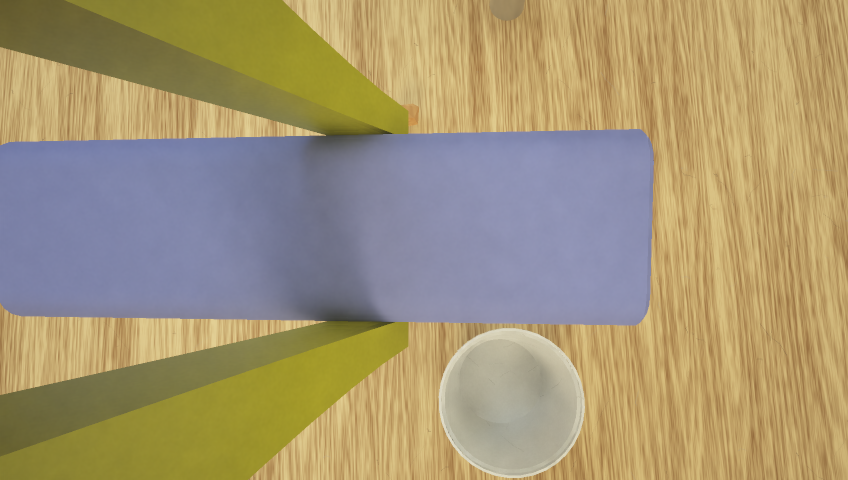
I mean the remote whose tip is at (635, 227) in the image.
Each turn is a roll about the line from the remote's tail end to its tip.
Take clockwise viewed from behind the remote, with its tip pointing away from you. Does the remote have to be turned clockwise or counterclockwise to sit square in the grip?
Counterclockwise
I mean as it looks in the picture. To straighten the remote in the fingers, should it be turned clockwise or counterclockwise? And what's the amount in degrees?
4 degrees counterclockwise
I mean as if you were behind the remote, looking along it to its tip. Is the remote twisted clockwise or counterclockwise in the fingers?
Clockwise
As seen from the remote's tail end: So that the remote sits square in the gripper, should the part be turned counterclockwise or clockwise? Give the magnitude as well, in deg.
4 degrees counterclockwise
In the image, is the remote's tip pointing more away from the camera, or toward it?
Away
